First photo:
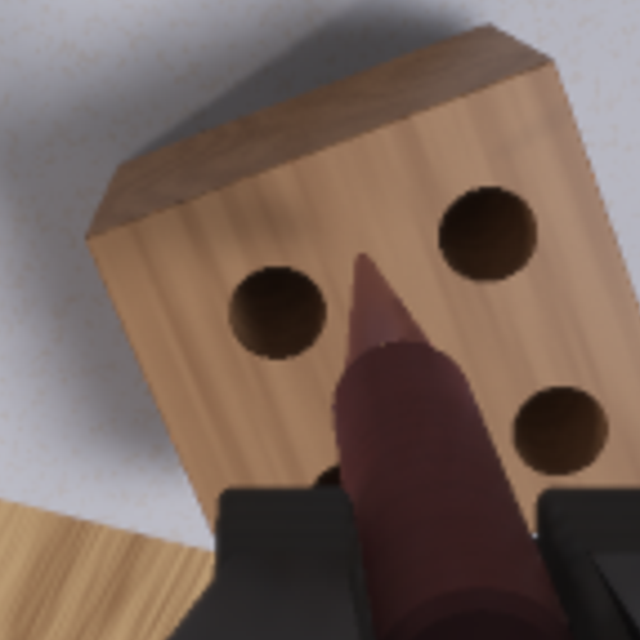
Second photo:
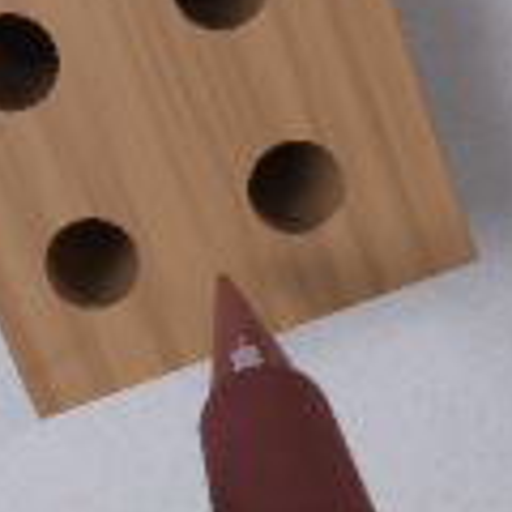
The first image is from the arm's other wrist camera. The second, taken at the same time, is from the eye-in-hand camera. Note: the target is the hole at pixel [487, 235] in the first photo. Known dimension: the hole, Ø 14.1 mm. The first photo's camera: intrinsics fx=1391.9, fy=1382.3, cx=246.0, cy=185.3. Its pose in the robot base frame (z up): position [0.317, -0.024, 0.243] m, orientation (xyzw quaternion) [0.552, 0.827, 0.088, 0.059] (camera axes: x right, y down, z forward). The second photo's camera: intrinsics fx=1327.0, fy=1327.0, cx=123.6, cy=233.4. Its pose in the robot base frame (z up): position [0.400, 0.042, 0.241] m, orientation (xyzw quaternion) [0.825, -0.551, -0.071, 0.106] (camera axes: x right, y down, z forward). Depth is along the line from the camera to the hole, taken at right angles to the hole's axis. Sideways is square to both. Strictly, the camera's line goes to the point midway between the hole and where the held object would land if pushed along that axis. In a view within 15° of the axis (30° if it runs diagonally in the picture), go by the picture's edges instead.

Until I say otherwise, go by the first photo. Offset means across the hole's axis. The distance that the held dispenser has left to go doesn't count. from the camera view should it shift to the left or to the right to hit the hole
to the right

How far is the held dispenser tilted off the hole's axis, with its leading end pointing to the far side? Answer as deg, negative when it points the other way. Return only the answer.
-0.1

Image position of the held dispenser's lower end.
(363, 261)

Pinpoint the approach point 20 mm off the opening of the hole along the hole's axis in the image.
(514, 273)

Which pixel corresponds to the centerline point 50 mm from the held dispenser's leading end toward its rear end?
(400, 399)

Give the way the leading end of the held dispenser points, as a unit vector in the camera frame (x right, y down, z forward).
[0.01, -0.22, 0.98]

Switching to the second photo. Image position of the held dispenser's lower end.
(223, 280)

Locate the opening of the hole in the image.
(92, 264)

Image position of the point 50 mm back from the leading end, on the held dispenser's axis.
(263, 418)

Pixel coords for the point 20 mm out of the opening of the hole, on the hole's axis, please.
(88, 305)

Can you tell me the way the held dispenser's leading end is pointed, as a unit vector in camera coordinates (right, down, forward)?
[-0.01, -0.25, 0.97]

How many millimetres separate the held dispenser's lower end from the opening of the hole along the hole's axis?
11.1 mm

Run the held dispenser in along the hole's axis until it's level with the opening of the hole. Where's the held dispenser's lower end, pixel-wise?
(218, 258)

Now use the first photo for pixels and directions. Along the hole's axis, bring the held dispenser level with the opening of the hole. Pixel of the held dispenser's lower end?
(356, 240)
